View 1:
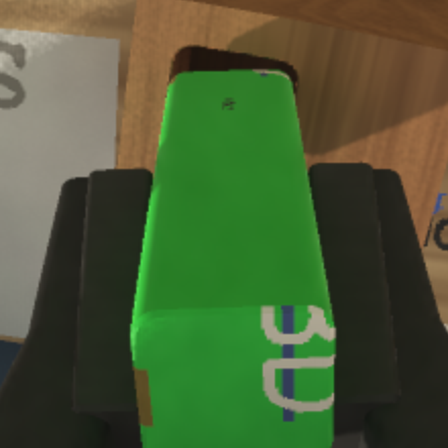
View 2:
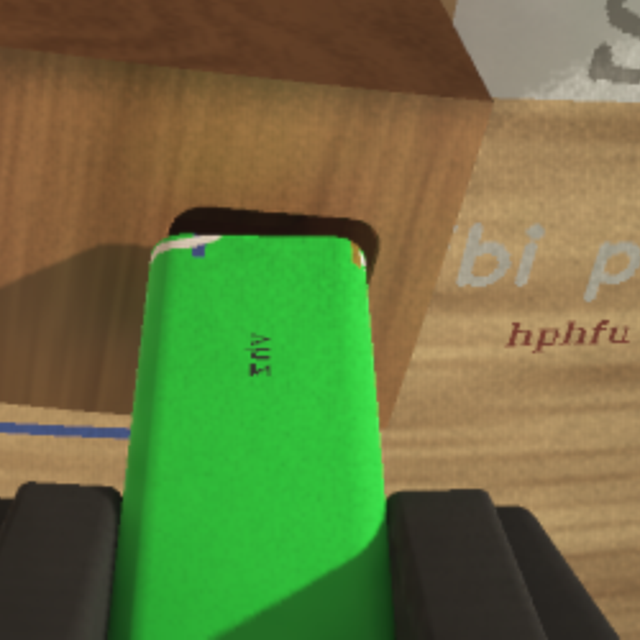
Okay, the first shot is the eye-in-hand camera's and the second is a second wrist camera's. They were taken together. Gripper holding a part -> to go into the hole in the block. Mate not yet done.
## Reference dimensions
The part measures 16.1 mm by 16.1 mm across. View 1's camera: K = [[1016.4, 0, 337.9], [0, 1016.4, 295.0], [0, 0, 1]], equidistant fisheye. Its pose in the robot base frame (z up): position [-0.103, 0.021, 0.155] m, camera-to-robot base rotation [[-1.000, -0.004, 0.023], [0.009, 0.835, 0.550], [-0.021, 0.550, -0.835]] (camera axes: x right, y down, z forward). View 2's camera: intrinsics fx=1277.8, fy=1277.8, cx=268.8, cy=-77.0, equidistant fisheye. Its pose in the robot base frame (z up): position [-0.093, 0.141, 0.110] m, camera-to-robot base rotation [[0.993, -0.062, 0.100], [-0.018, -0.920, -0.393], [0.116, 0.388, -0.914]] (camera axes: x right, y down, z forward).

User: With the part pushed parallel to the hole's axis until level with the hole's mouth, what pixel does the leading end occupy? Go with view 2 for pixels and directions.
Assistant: [252, 287]
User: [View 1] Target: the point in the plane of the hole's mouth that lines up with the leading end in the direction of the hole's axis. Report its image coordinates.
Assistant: [233, 118]
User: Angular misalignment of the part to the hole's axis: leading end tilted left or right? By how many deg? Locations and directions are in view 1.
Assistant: Left, 6 deg
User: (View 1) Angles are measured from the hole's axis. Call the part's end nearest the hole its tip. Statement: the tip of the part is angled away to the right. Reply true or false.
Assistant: false
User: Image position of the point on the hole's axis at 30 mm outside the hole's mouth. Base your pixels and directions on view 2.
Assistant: [313, 591]
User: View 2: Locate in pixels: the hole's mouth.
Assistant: [260, 297]
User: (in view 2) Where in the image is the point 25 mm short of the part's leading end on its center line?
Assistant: [252, 569]
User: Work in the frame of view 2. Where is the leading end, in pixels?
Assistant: [256, 311]
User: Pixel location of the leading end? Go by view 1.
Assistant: [231, 127]
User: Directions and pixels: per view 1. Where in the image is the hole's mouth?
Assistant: [228, 111]
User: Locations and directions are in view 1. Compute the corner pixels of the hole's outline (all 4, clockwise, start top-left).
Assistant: [175, 42], [301, 65], [279, 176], [160, 155]
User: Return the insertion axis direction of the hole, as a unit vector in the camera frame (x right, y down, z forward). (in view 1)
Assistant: [0.02, -0.55, 0.84]
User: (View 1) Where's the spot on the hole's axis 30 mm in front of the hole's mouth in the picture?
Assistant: [196, 219]
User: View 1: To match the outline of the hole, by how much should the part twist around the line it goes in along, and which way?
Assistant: Clockwise, 10°.
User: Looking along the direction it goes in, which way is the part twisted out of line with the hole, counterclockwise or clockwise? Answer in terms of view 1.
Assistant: It's twisted 10° counterclockwise out of line.
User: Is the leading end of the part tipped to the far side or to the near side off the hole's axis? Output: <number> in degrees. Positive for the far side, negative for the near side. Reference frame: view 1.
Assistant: 4
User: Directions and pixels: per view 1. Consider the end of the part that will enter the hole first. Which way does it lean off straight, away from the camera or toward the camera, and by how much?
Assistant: Away from the camera, 4°
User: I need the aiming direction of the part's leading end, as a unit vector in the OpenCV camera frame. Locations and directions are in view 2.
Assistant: [0.00, -0.43, 0.90]
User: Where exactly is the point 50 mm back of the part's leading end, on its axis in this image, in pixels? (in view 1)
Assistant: [233, 333]
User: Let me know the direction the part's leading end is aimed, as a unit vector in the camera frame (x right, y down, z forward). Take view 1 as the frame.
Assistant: [-0.10, -0.51, 0.85]
